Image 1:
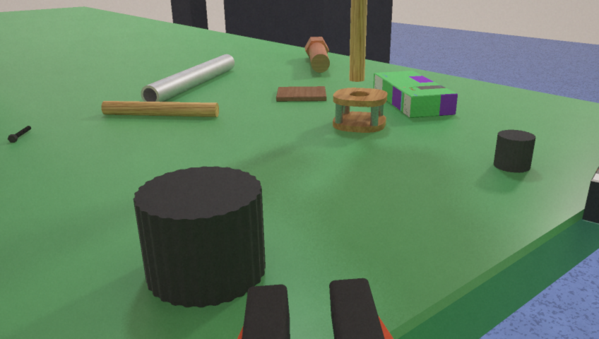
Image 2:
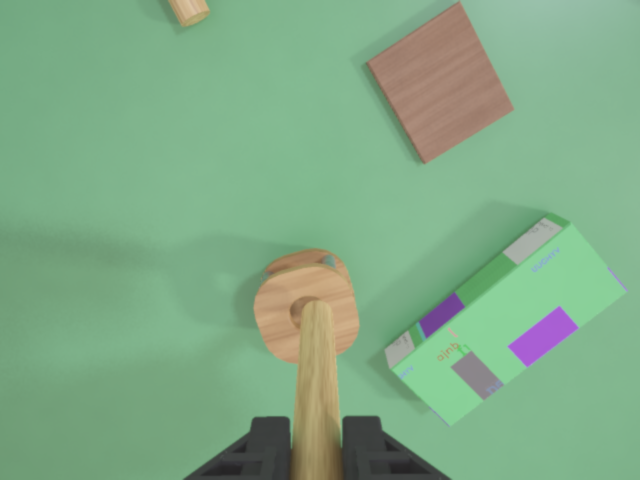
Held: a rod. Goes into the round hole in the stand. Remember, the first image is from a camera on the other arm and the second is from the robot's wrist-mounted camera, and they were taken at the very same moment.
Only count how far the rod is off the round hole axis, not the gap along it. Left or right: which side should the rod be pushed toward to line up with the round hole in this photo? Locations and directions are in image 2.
left
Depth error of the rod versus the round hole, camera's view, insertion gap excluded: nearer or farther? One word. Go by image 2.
nearer
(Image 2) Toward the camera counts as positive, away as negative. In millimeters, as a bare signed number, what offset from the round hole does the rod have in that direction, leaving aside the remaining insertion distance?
3.7
